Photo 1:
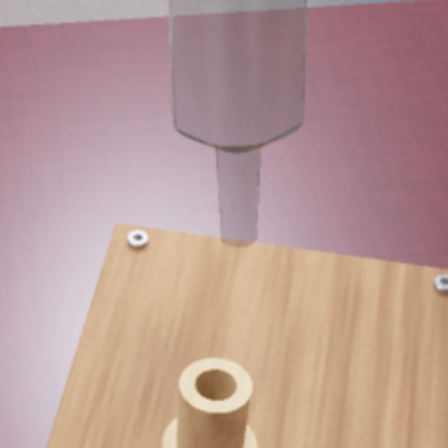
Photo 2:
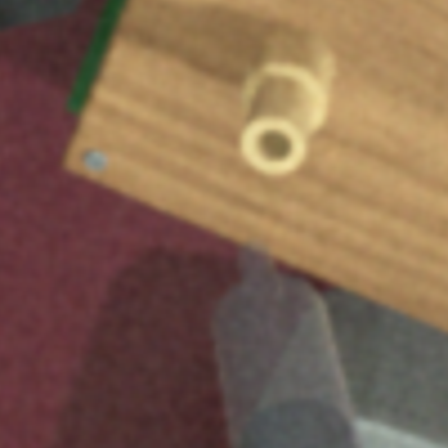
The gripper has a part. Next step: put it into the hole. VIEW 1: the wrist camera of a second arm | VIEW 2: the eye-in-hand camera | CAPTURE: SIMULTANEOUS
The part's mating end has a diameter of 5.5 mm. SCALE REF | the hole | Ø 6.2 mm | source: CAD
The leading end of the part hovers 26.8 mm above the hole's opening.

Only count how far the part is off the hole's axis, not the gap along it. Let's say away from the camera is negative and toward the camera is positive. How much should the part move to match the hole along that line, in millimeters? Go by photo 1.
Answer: +1.1 mm
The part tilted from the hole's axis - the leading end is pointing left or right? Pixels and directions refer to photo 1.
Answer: right
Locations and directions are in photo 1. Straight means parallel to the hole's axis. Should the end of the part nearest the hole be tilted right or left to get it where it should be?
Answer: left
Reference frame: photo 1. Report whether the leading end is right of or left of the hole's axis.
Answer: right
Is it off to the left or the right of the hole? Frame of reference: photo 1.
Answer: right
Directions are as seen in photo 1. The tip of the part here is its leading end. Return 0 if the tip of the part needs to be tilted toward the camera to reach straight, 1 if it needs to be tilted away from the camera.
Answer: 1
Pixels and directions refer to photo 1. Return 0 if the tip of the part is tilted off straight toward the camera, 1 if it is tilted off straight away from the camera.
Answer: 0
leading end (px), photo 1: (239, 239)
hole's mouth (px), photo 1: (215, 384)
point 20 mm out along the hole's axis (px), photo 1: (226, 283)
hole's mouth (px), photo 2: (273, 145)
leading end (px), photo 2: (254, 252)
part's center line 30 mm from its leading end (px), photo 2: (284, 388)
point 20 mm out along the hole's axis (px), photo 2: (255, 217)
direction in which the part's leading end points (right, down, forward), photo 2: [-0.21, -0.62, 0.76]
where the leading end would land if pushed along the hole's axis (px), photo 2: (277, 153)
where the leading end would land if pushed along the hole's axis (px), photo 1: (223, 379)
